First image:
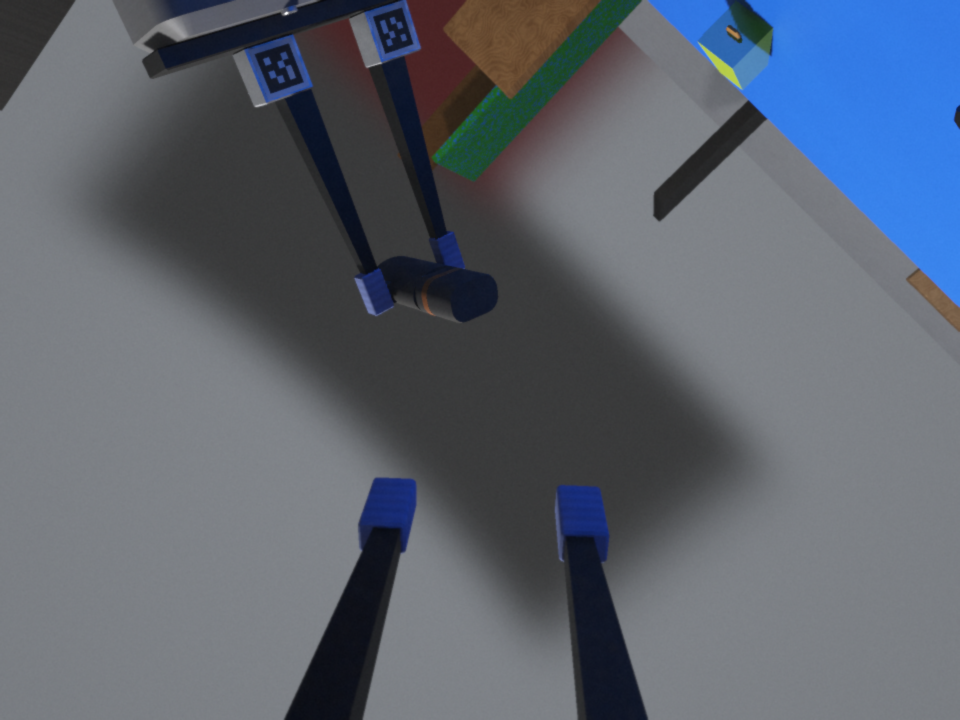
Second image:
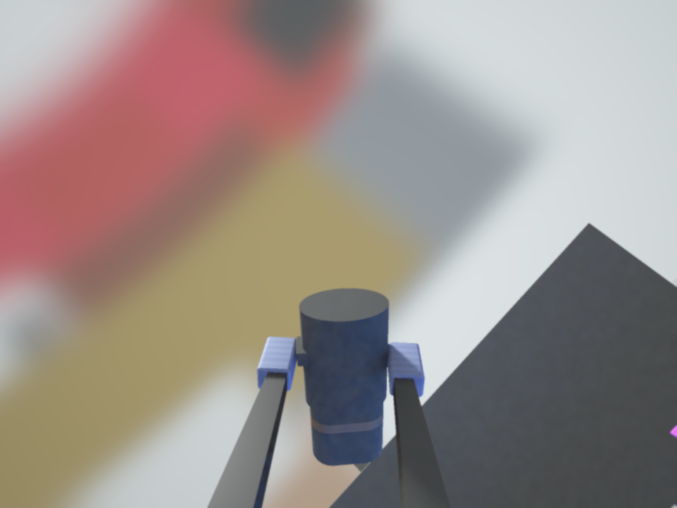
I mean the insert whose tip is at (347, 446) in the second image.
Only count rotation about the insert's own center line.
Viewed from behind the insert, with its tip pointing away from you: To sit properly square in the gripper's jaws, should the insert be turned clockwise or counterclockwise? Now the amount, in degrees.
8° clockwise

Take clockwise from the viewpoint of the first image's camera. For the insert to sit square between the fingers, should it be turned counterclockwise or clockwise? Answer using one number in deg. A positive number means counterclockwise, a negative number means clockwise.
+8

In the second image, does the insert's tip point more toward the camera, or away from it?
away
